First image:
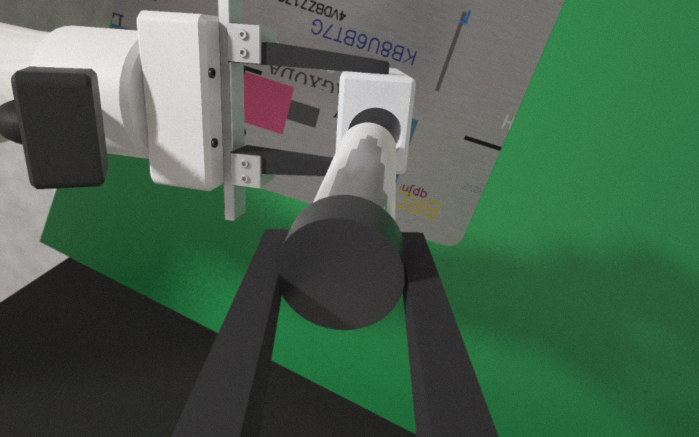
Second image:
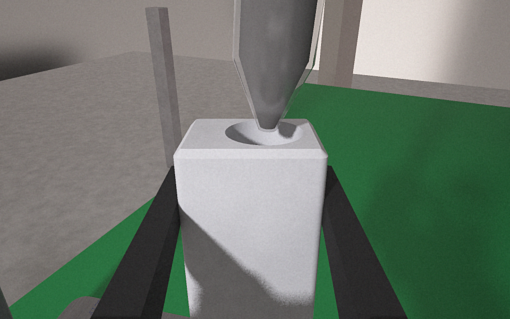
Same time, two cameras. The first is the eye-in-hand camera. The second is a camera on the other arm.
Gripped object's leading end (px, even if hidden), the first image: [370, 138]
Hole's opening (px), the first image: [375, 135]
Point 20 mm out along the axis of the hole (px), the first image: [377, 144]
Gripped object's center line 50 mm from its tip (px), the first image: [362, 173]
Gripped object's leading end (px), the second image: [267, 128]
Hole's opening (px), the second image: [264, 131]
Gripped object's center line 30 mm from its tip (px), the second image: [276, 29]
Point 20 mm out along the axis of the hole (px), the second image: [265, 68]
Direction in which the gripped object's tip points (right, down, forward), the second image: [-0.07, 0.88, 0.47]
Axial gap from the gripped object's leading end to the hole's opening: 1.5 mm
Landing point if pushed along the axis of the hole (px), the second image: [267, 133]
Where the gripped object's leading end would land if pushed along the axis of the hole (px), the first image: [370, 137]
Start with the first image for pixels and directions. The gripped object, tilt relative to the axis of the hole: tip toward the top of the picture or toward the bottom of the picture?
Up
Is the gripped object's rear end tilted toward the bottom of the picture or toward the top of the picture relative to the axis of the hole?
Down
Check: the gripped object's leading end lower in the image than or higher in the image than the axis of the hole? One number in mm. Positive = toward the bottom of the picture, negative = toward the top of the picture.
0.8
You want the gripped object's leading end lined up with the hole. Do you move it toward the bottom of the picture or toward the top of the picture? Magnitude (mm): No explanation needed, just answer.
Up, 0.8 mm
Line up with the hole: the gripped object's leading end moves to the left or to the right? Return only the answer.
Right
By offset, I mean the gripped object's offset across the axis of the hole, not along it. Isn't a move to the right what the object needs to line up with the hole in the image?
Yes
